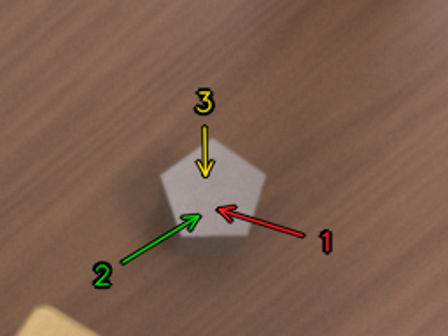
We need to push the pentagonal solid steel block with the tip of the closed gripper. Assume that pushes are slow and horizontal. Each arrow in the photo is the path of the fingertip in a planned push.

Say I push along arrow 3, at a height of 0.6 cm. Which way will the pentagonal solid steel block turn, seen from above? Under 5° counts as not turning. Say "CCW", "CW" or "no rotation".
no rotation
